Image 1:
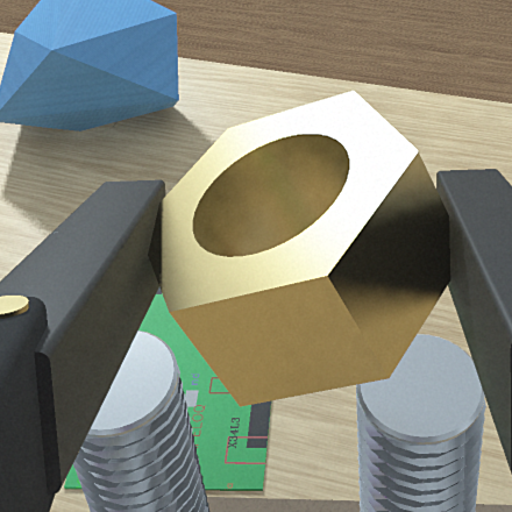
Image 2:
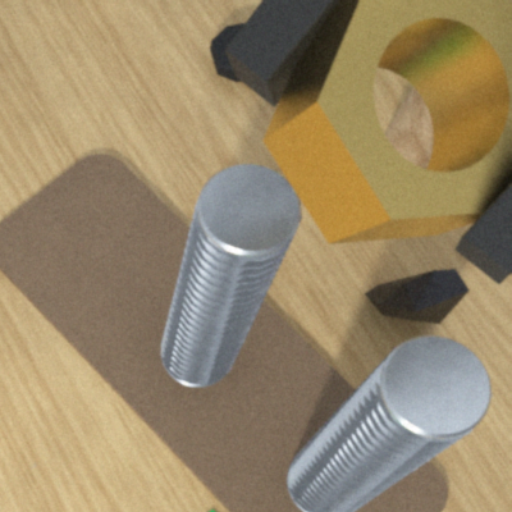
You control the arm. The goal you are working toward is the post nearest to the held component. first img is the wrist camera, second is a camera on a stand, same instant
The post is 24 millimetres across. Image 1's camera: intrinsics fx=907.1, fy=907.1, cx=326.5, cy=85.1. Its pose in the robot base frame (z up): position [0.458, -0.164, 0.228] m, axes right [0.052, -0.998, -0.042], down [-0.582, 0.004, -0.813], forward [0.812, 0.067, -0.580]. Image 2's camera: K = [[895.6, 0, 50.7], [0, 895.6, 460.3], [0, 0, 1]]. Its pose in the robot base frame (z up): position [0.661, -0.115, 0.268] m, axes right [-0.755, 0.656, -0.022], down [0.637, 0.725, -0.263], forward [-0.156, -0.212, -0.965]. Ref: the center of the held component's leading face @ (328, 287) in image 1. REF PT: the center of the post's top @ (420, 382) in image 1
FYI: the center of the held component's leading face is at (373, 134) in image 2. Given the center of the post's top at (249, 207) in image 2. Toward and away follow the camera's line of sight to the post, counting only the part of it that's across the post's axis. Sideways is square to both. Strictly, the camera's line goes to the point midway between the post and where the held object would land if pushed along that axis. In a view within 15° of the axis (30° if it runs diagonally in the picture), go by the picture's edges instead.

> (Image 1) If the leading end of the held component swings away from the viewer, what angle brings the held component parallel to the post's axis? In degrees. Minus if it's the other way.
2
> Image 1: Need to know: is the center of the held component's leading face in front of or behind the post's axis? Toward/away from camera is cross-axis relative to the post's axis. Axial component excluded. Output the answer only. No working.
In front
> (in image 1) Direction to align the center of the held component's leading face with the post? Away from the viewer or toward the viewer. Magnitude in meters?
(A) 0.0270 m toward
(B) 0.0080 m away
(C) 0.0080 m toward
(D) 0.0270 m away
B
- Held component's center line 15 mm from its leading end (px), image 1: (286, 217)
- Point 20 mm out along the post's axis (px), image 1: (422, 308)
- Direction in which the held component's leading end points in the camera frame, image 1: [0.40, 0.77, 0.49]
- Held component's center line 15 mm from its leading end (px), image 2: (422, 106)
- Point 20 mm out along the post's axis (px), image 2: (268, 154)
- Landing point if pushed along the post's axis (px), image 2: (323, 229)
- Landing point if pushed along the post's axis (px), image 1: (336, 421)
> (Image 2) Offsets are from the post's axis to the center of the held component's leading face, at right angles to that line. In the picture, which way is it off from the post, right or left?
right
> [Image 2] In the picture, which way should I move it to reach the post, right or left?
left
